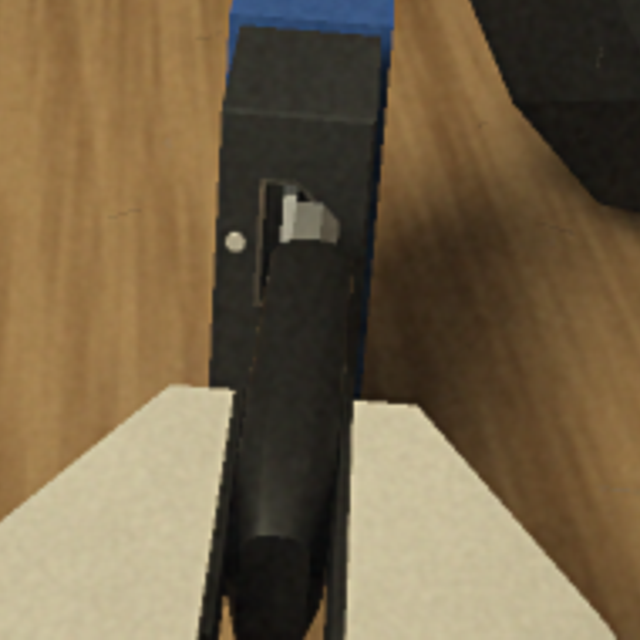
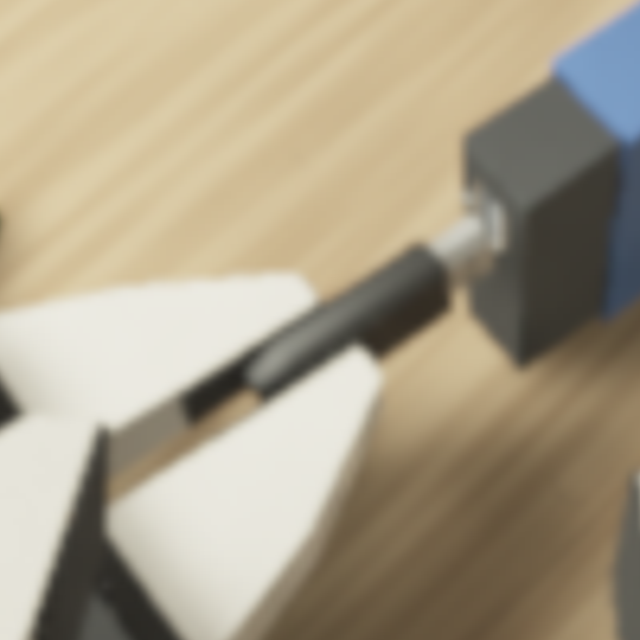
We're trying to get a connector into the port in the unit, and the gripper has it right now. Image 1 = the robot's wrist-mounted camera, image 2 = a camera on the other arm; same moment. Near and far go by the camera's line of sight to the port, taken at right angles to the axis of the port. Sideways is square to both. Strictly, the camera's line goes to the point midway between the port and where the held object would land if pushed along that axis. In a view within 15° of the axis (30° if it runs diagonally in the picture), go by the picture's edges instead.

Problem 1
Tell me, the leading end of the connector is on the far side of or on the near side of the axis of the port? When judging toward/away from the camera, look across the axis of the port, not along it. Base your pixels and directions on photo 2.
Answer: near side

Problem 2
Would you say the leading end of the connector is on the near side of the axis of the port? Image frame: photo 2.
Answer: yes

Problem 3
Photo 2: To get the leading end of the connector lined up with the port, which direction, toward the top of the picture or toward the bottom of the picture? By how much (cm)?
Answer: up, 0.24 cm

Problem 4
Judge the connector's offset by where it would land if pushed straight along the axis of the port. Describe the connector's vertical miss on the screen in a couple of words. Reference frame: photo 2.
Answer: Too far down

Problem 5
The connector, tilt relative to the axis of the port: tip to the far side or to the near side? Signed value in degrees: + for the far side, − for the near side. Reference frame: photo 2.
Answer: -2

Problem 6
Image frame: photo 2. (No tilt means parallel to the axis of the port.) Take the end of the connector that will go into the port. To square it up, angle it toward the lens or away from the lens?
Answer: Away from the lens

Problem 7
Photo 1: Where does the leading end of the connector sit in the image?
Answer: (313, 258)

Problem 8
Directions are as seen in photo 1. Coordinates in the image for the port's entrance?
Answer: (286, 245)

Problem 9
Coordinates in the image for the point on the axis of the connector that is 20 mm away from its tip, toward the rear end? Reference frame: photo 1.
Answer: (296, 394)

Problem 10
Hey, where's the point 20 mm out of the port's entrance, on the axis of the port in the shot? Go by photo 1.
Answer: (270, 370)

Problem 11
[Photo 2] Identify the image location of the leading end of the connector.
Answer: (484, 243)

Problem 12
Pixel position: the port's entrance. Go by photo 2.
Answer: (490, 220)

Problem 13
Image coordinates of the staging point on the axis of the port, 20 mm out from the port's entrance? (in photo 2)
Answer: (387, 290)

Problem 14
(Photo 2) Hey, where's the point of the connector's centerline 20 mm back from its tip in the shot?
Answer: (379, 314)

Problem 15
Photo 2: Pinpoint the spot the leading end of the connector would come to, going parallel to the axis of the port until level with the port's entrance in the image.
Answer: (502, 230)

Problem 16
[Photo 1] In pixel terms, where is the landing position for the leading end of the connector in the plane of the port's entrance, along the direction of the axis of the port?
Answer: (315, 238)
